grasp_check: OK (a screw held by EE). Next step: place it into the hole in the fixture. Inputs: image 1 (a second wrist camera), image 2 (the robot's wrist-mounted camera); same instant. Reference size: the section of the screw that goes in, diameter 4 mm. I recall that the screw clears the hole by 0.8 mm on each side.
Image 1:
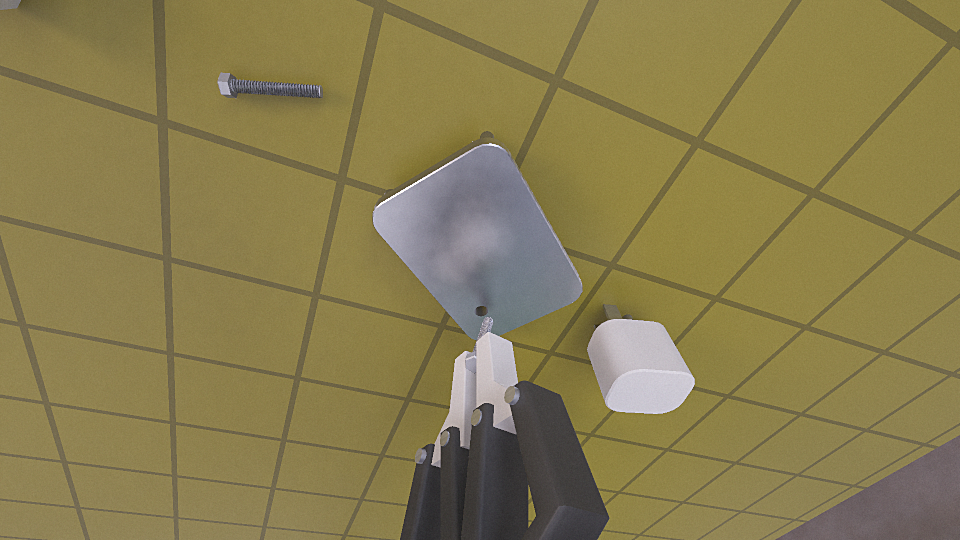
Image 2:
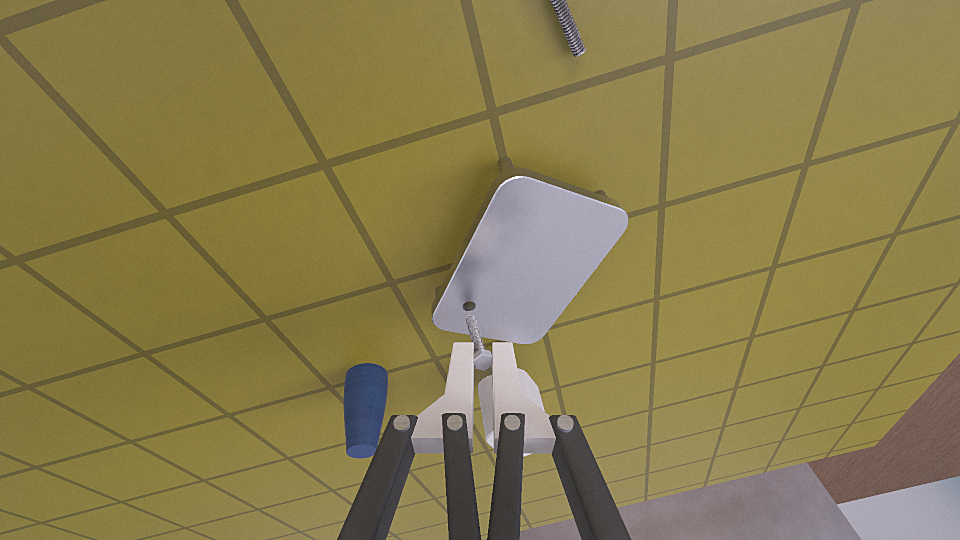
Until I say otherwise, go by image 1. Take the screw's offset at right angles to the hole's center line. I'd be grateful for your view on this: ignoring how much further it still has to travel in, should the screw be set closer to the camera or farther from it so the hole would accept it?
closer

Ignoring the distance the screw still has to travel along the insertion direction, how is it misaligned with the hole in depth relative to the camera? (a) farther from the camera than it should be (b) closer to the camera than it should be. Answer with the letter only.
a

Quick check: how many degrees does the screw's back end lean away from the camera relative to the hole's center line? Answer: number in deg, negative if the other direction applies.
-14

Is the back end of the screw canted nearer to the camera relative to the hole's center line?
yes

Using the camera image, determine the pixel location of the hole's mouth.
(481, 311)

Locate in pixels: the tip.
(488, 321)

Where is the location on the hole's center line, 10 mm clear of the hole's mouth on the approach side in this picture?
(482, 328)

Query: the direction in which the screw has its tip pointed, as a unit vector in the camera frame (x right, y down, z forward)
[0.18, -0.39, 0.90]

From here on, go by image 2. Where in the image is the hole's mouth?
(469, 306)

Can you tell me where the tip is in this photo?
(470, 319)

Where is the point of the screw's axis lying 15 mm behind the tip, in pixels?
(476, 339)

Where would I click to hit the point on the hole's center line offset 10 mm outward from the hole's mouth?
(472, 325)

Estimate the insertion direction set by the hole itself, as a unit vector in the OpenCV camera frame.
[-0.14, -0.66, 0.74]

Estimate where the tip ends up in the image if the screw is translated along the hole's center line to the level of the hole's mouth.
(469, 311)

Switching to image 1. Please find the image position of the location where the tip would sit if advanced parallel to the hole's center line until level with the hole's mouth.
(487, 314)
